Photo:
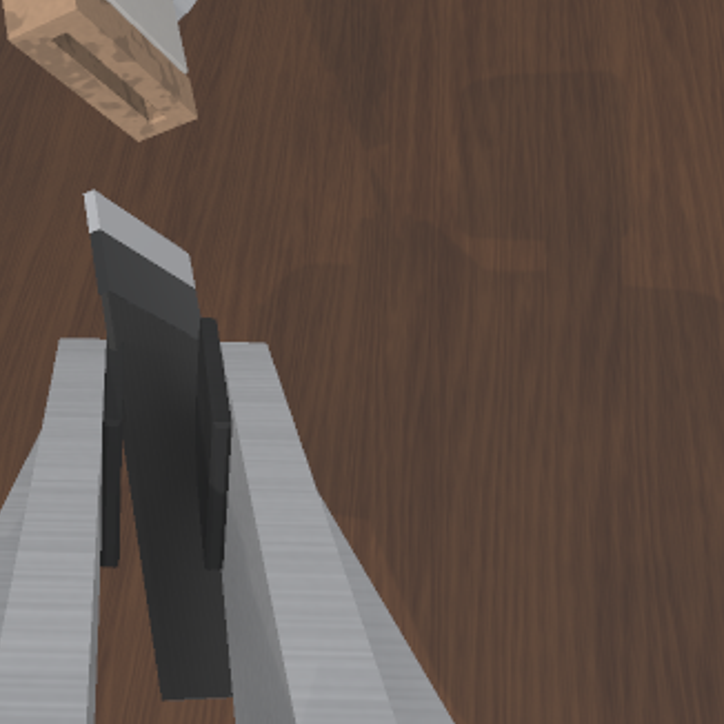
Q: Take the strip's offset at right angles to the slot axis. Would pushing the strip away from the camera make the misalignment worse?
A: Yes
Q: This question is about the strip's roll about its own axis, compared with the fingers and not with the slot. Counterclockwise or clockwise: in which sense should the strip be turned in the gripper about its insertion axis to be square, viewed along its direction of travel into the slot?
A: Clockwise
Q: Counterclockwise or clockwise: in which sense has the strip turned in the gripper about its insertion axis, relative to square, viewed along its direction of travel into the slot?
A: Counterclockwise
